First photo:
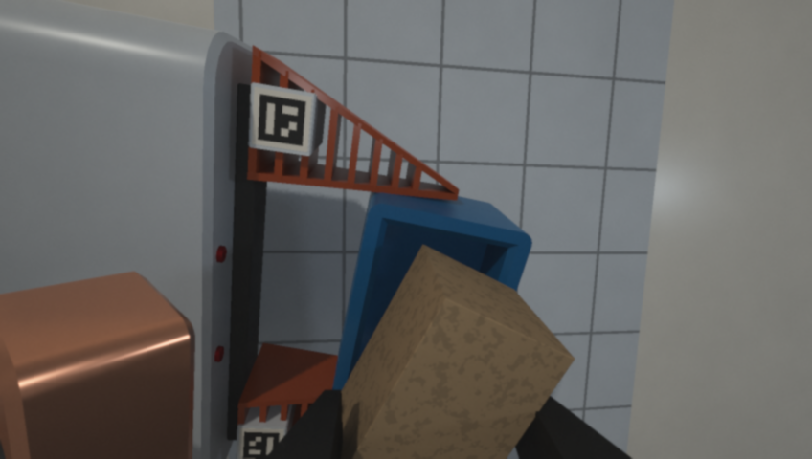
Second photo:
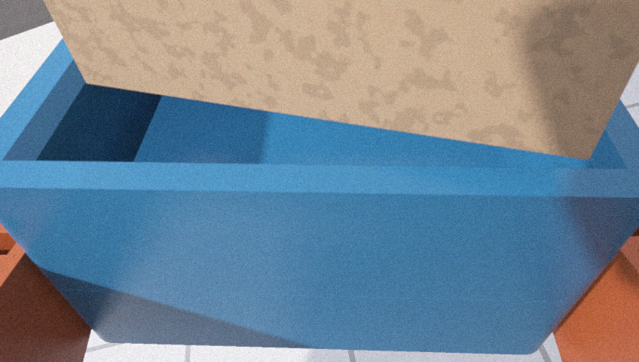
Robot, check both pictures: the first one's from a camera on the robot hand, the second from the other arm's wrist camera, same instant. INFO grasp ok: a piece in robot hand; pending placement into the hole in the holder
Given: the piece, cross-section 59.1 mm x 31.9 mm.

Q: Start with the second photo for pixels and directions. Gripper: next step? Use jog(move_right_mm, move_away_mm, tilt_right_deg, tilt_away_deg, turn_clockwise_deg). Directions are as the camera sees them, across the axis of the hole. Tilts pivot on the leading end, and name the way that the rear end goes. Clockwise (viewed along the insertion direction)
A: jog(-3.5, 0.3, 3, 0, -15)

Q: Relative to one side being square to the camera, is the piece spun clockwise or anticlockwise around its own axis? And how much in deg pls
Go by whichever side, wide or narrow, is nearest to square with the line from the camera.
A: Clockwise, 17°

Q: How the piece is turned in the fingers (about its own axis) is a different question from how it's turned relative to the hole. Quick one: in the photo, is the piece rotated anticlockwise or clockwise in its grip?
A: It's rotated clockwise in its grip.
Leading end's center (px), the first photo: (422, 347)
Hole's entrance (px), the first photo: (424, 333)
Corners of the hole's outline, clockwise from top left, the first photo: (387, 225), (510, 249), (455, 422), (347, 408)
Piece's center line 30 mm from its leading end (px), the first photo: (437, 414)
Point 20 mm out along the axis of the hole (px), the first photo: (432, 374)
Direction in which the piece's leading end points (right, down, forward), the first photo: [-0.09, -0.26, 0.96]
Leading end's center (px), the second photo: (340, 43)
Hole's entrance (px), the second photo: (314, 58)
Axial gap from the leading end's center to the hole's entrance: 0.25 cm
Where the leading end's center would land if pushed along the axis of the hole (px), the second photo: (340, 59)
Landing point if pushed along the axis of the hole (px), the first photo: (421, 342)

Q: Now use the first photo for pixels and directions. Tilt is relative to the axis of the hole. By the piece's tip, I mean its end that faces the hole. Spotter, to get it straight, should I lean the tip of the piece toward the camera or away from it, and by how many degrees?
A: Toward the camera, 2°
